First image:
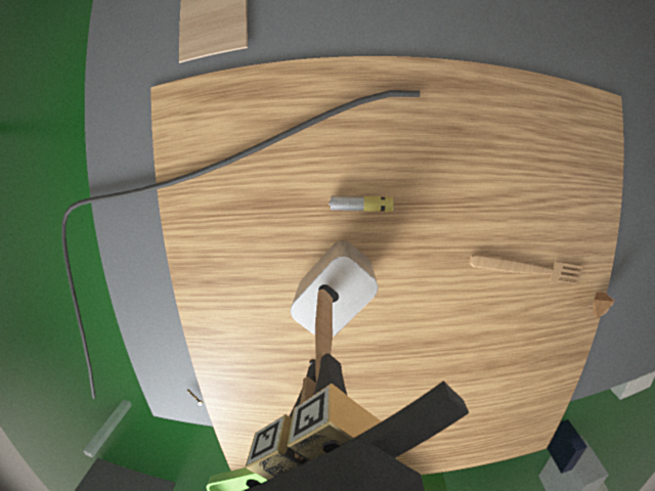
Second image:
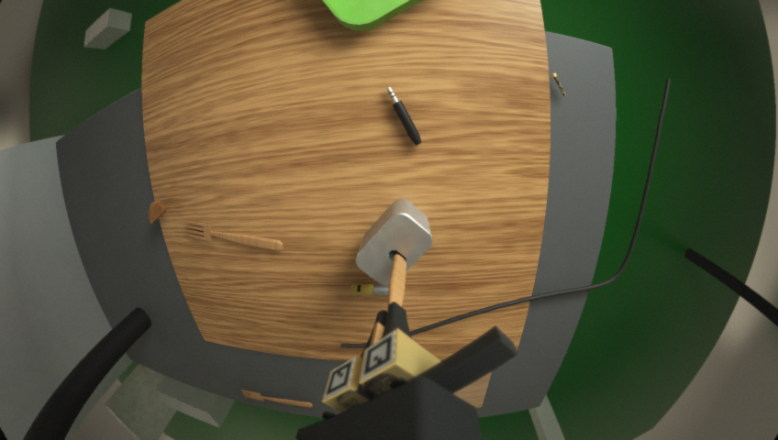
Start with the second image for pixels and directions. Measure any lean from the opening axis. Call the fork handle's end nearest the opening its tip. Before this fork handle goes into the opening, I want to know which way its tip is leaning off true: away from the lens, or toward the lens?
Away from the lens
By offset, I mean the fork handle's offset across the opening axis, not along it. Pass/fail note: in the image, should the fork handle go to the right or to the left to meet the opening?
To the left
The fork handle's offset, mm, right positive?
2.2 mm
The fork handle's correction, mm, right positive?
-2.2 mm
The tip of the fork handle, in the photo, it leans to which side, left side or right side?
right
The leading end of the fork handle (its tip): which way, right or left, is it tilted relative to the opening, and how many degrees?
Right, 2.1°
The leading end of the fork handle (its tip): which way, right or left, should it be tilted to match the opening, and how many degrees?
Left, 2.1°
